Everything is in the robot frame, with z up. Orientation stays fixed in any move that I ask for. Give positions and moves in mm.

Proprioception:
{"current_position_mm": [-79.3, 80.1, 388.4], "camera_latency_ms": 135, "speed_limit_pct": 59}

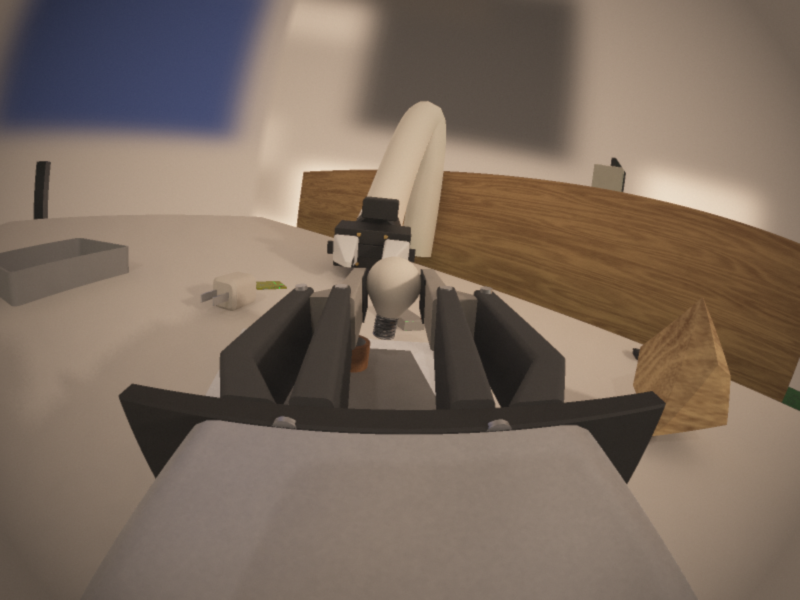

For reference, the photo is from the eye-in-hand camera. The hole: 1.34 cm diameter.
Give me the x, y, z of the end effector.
[-79.3, 80.1, 388.4]
